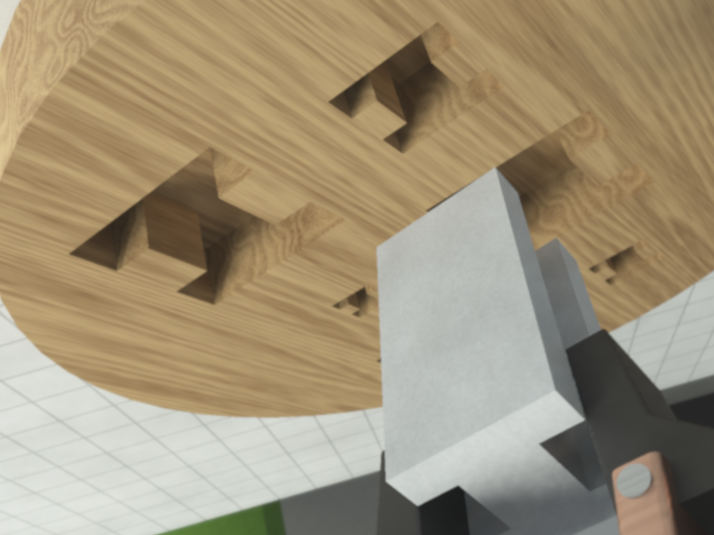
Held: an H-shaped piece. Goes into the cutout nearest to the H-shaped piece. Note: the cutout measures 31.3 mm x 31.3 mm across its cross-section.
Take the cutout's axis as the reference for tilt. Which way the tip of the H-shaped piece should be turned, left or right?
It should be turned to the left.
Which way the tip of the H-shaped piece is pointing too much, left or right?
It points too much to the right.
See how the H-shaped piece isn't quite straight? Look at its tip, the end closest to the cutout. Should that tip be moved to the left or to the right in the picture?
Left
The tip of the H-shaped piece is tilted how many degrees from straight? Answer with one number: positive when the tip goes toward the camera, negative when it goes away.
-25°
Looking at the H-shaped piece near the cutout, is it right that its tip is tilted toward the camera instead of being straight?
No
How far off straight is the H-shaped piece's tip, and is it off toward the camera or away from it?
25°, away from the camera
